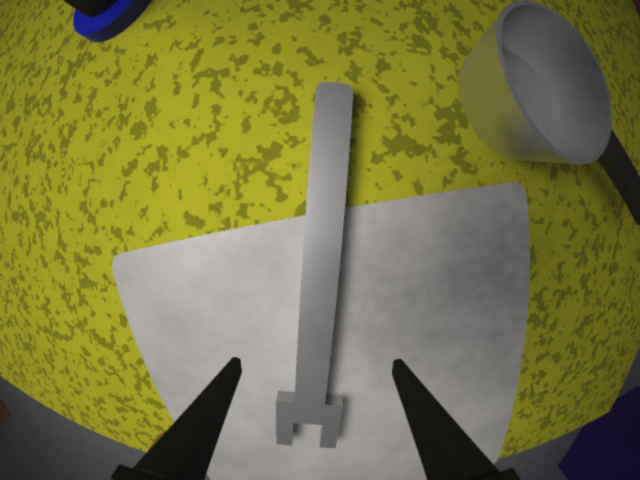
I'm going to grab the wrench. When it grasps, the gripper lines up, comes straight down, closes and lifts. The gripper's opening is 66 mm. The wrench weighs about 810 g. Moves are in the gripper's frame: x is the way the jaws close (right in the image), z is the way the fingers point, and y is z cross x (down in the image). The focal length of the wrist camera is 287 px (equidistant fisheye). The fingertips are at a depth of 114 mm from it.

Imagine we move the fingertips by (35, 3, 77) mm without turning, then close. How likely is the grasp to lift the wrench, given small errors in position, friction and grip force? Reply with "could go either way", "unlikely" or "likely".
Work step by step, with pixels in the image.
Open fingertips: (321, 309) and (414, 307)
Their height above the table: 7 mm
Way in: a finger hits the wrench at (319, 318).
Answer: unlikely

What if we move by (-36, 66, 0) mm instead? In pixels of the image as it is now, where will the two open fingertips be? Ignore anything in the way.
(196, 447) and (311, 460)

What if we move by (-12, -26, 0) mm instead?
(208, 310) and (370, 314)

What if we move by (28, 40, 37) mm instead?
(308, 387) and (414, 383)

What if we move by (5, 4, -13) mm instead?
(246, 391) and (408, 390)

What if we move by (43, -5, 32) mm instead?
(337, 326) and (453, 321)

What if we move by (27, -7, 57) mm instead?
(307, 305) and (414, 304)

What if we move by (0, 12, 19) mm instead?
(252, 365) and (381, 366)

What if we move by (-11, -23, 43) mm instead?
(238, 285) and (358, 287)
